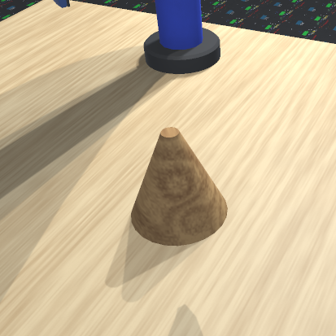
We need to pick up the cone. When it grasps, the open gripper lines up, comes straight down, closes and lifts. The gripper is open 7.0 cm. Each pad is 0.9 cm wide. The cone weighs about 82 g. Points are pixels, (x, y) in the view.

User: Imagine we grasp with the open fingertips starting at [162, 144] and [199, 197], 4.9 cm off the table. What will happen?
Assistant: It's held firmly, and lifts cleanly.
